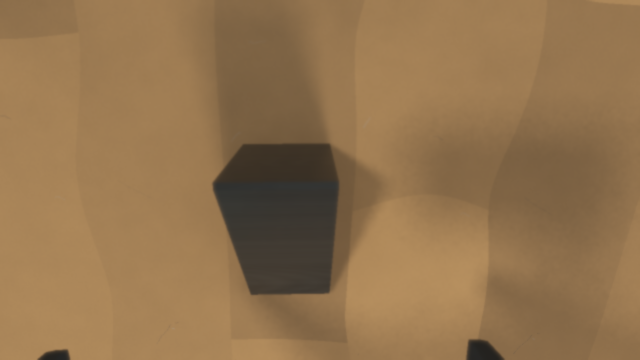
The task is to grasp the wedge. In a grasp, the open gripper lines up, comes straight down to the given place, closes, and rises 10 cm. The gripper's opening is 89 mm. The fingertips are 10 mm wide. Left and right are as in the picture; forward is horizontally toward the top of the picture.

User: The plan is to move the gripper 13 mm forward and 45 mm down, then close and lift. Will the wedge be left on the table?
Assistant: No
